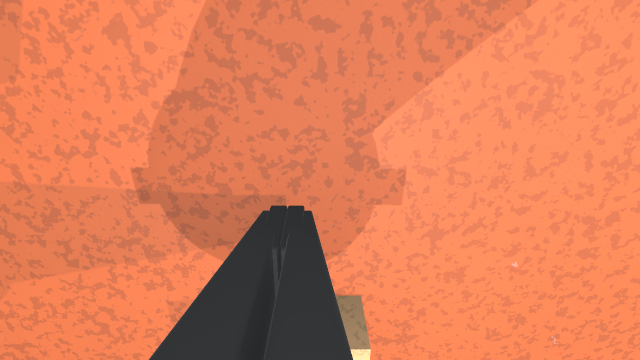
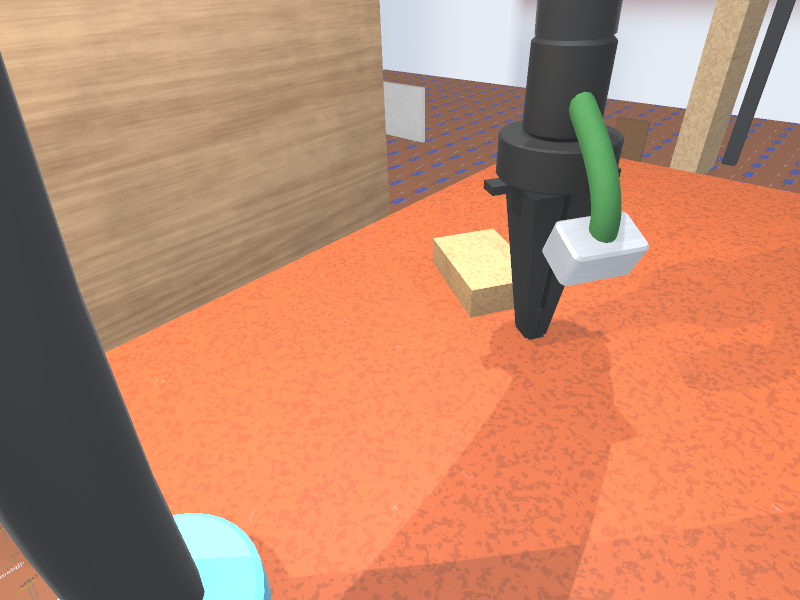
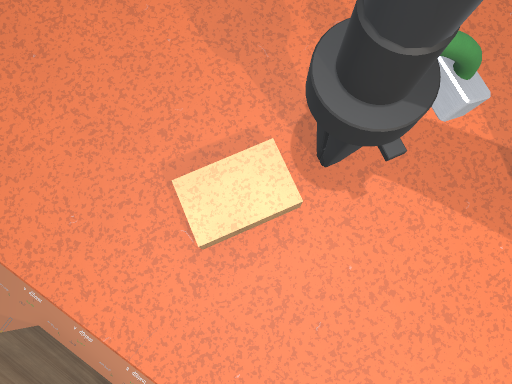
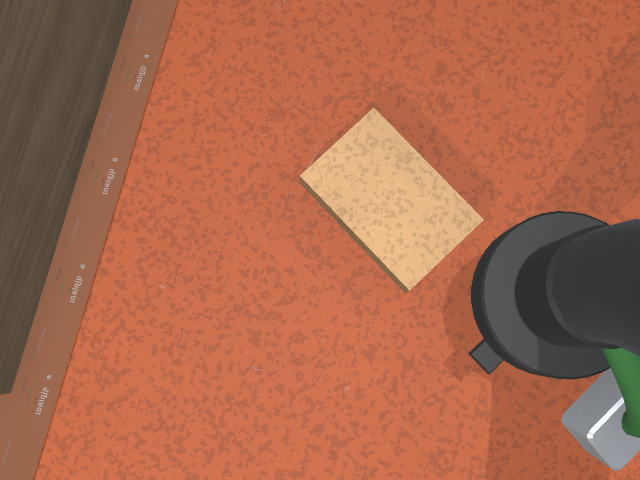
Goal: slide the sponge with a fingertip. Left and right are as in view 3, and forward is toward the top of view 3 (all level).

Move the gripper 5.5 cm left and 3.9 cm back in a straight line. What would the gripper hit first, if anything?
The sponge
